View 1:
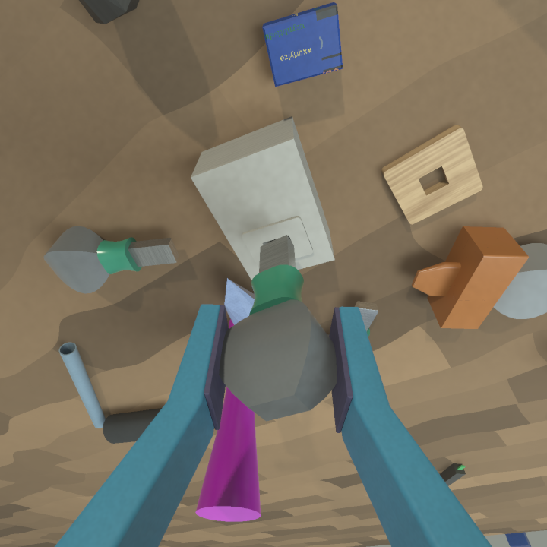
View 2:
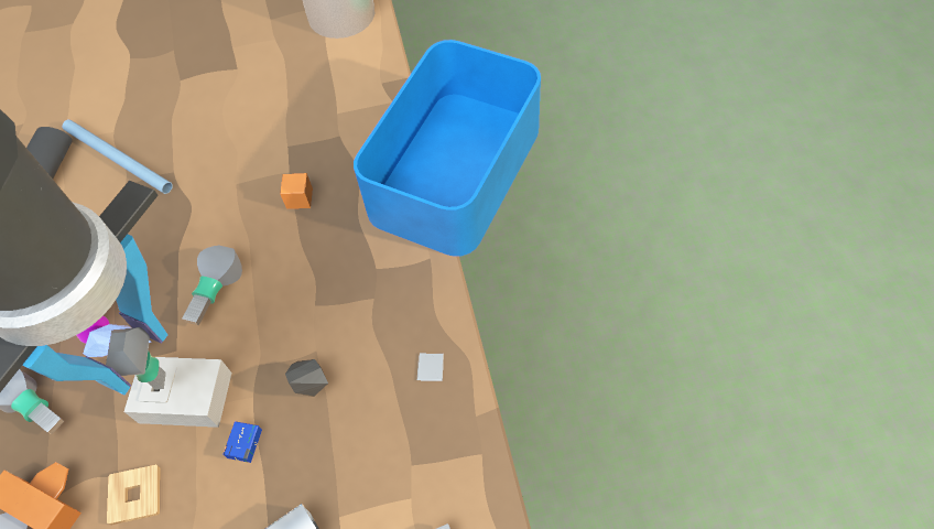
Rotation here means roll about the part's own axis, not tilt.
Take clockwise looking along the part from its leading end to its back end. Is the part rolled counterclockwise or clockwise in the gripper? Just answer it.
clockwise
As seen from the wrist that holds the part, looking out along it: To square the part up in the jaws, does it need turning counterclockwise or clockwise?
clockwise
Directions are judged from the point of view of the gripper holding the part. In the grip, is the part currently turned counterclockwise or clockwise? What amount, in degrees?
counterclockwise, 29°
